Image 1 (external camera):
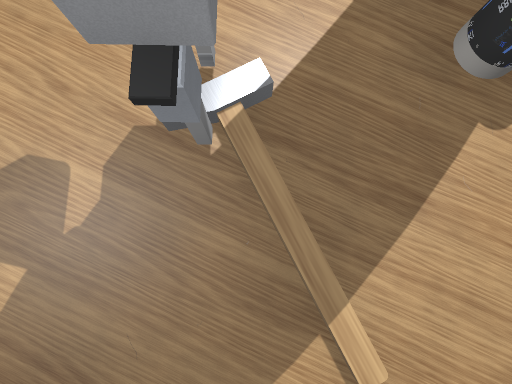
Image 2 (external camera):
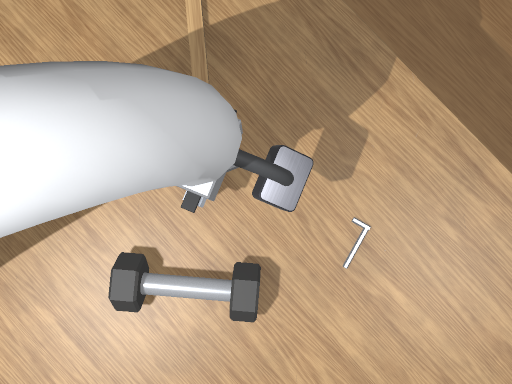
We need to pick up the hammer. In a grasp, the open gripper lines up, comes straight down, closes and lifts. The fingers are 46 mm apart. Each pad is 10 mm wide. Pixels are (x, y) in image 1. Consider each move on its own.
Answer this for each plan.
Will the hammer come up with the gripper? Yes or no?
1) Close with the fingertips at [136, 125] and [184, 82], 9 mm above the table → No
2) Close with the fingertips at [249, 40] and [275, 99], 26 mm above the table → No
